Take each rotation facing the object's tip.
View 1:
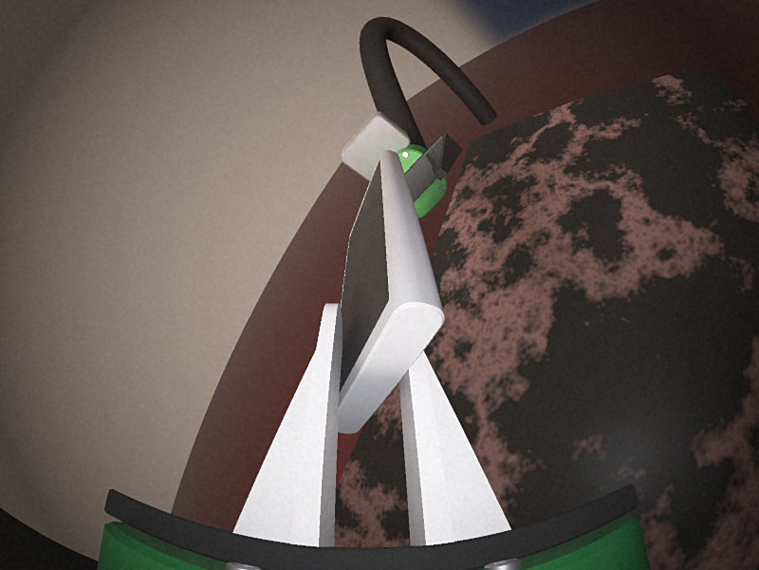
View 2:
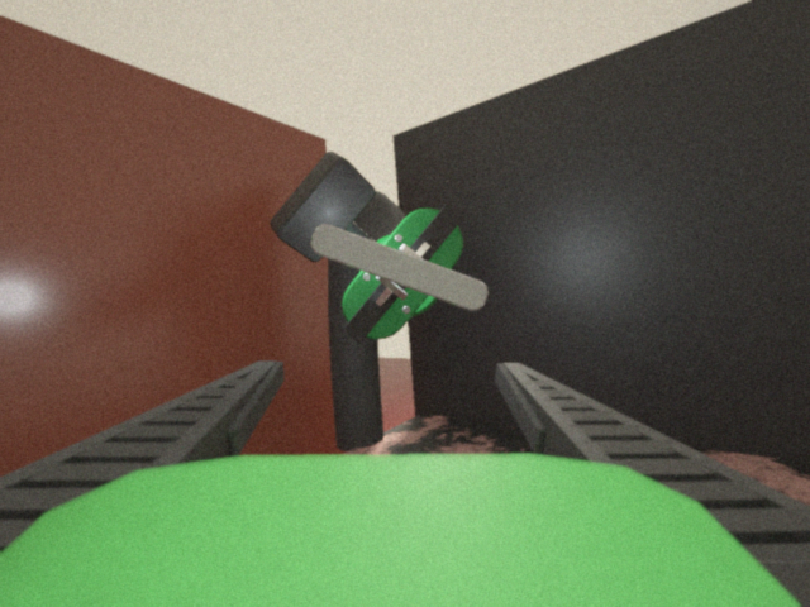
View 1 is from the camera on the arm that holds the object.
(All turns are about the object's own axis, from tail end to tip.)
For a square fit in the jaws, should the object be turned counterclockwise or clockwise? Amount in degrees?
clockwise, 19 degrees
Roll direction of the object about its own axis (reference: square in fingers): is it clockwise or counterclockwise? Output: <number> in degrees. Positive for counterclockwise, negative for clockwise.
19
